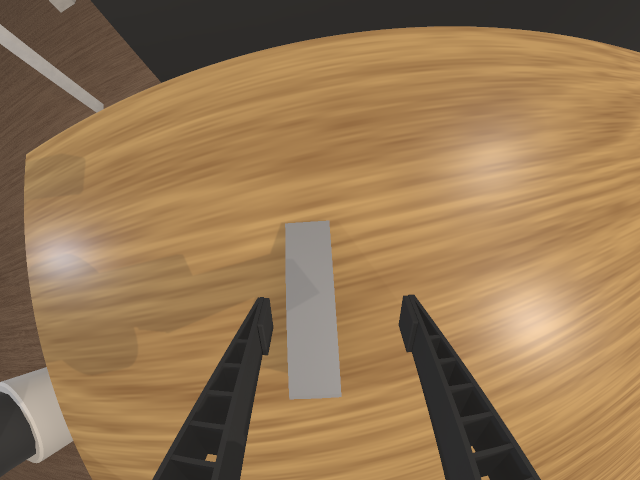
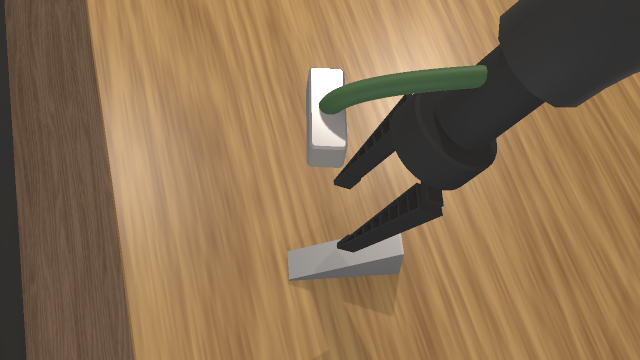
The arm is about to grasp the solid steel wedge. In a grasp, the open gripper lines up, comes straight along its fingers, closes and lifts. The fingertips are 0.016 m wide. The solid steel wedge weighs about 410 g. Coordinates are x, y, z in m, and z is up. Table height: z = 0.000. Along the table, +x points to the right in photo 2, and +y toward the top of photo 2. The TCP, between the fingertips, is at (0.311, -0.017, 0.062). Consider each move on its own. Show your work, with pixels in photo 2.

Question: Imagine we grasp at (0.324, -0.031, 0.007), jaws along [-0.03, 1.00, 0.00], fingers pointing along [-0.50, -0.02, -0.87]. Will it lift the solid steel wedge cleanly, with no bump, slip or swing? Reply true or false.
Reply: Open fingertips: (354, 233) and (357, 289)
Their height above the table: 0.007 m
Way in: clear.
The fingers overlap it by 0.037 m from their tips.
Width at the pads: 0.026 m
Once gripped, the pads press on it head-on.
Weight: about 410 g
Center of mass: (359, 255)
The pads can hold that.
Answer: true

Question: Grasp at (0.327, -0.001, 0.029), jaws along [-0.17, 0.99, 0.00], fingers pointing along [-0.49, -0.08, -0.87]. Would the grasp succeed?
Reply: Open fingertips: (354, 192) and (366, 246)
Their height above the table: 0.029 m
Way in: a finger hits the solid steel wedge at (380, 247).
Answer: No

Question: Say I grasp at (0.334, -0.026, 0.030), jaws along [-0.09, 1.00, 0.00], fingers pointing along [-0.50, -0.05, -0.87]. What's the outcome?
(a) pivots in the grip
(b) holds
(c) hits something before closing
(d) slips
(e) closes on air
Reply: Open fingertips: (366, 216) and (374, 272)
Their height above the table: 0.030 m
Way in: clear.
The fingers overlap it by 0.008 m from their tips.
Width at the pads: 0.026 m
Once gripped, the pads press on it head-on.
Weight: about 410 g
Center of mass: (359, 255)
The pads can hold that.
Answer: b

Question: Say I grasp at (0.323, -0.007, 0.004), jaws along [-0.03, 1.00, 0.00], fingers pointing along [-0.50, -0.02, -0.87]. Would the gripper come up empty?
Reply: Open fingertips: (352, 211) and (355, 265)
Their height above the table: 0.004 m
Way in: a finger hits the solid steel wedge at (390, 250).
Answer: Yes

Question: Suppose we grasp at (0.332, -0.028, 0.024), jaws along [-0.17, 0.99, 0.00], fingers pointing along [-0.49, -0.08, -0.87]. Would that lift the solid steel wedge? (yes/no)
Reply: Open fingertips: (361, 221) and (373, 277)
Their height above the table: 0.024 m
Way in: clear.
The fingers overlap it by 0.017 m from their tips.
Width at the pads: 0.027 m
Once gripped, the pads press on it about 5° from head-on.
Weight: about 410 g
Center of mass: (359, 255)
The pads can hold that.
Answer: yes

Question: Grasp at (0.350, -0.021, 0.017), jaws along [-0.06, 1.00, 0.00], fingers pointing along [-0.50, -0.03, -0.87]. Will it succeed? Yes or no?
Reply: Open fingertips: (384, 219) and (390, 274)
Their height above the table: 0.017 m
Way in: clear.
The fingers overlap it by 0.023 m from their tips.
Width at the pads: 0.027 m
Once gripped, the pads press on it head-on.
Weight: about 410 g
Center of mass: (359, 255)
The pads can hold that.
Answer: Yes
